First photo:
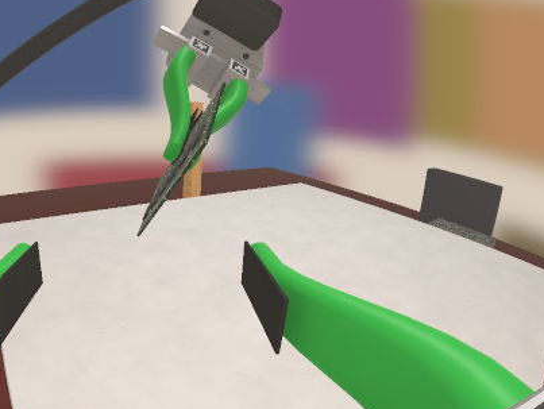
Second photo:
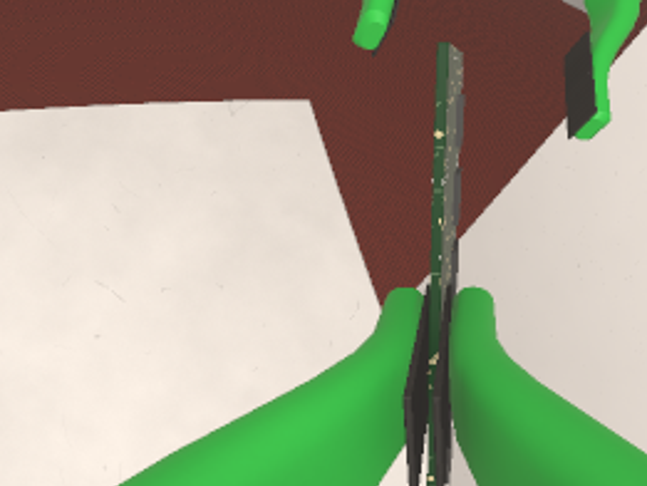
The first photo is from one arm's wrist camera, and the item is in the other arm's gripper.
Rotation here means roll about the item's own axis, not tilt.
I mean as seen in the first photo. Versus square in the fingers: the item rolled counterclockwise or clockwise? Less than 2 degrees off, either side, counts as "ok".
Counterclockwise

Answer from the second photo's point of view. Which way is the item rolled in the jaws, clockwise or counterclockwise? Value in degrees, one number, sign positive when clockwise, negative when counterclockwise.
3

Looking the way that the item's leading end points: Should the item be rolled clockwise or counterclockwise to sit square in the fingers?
Counterclockwise
